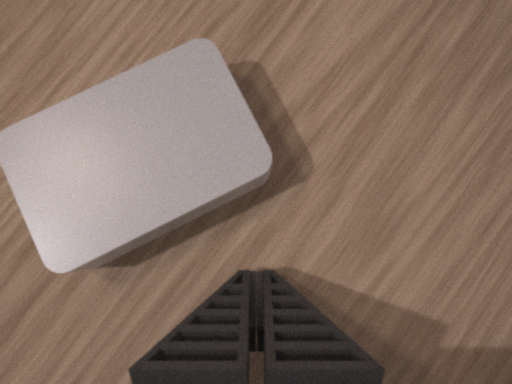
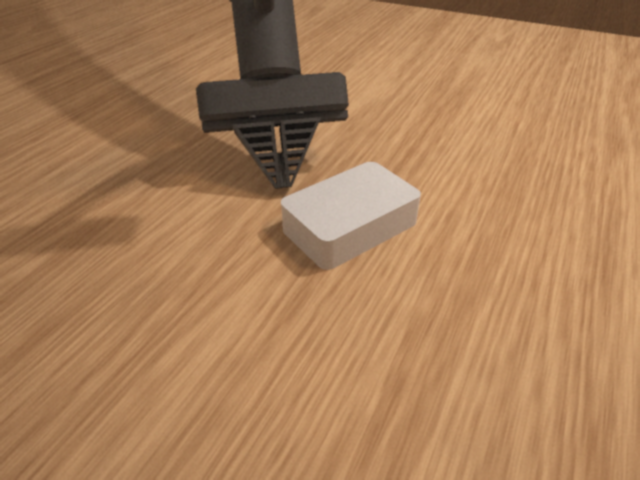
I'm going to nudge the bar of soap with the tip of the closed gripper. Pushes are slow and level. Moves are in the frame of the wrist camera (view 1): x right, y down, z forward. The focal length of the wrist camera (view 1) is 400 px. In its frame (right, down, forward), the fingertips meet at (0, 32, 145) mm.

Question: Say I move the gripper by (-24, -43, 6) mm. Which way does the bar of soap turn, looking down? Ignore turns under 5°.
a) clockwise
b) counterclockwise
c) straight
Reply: b

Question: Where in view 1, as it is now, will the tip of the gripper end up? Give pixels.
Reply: (193, 163)

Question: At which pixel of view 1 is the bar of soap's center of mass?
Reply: (143, 158)

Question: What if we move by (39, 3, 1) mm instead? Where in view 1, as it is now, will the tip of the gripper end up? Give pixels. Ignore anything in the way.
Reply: (364, 290)
